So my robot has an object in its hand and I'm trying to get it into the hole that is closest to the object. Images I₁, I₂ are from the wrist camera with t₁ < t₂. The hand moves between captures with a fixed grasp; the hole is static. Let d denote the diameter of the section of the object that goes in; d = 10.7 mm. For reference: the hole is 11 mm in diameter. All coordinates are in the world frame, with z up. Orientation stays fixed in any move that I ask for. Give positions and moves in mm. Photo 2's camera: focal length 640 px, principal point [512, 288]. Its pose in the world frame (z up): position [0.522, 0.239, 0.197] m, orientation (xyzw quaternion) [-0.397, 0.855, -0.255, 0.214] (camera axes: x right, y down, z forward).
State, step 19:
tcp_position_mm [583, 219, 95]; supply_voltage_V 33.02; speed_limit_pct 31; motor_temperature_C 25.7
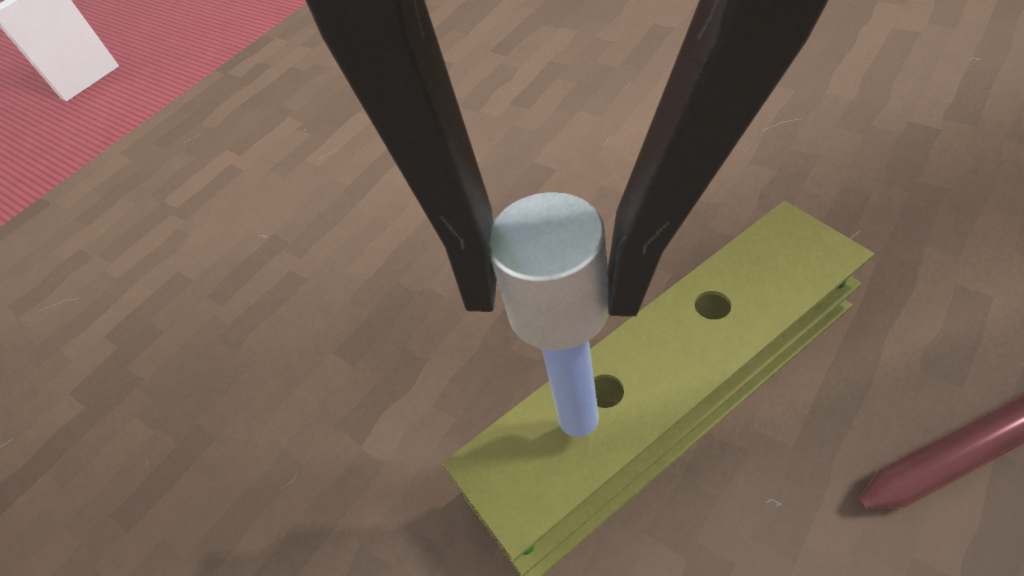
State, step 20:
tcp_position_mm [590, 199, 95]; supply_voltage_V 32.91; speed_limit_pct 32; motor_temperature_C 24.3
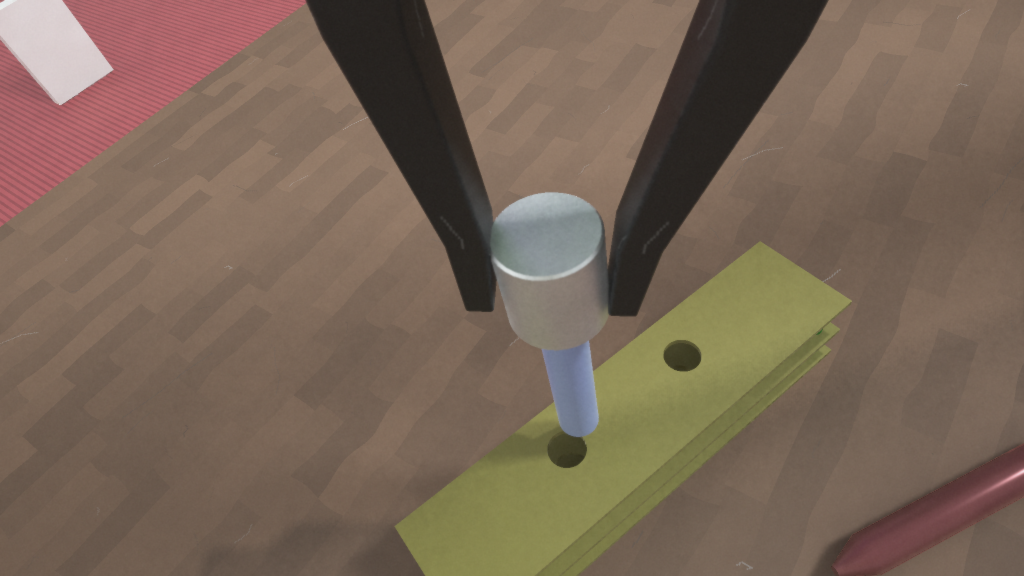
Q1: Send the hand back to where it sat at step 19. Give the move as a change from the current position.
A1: [-7, 20, 0]
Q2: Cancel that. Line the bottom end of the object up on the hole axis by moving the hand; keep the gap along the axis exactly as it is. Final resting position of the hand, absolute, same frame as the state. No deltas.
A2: [589, 205, 95]
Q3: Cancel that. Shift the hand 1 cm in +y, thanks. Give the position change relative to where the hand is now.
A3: [0, 10, 0]
